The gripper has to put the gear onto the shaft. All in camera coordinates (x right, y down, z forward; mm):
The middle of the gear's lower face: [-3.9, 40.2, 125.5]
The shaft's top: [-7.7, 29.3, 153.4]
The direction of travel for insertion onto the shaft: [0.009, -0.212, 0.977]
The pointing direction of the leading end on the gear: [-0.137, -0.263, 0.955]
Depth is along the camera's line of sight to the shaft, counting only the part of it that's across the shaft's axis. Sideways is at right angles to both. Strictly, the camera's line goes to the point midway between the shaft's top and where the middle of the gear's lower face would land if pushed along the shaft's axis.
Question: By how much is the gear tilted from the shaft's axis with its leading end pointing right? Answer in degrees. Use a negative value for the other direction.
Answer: -9
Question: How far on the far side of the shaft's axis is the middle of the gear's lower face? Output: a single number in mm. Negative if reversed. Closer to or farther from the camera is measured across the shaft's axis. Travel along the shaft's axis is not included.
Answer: 4.3
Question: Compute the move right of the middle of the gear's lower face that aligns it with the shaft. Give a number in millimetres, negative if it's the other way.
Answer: -4.5
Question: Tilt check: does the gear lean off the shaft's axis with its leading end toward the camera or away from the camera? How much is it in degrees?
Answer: toward, 2 degrees
